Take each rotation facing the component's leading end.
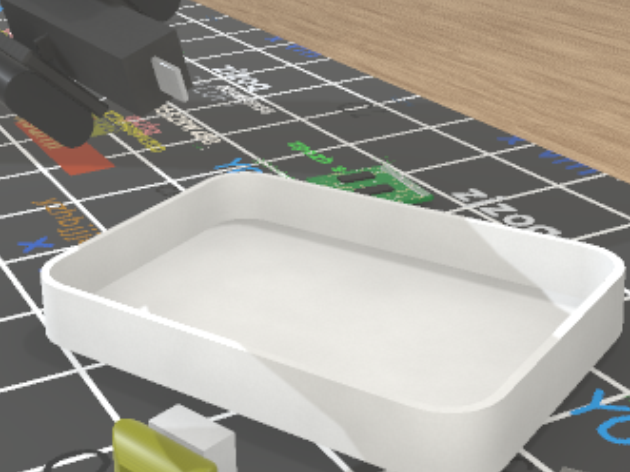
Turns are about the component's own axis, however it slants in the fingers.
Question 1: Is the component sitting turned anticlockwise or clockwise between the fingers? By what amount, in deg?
clockwise, 30.7 deg
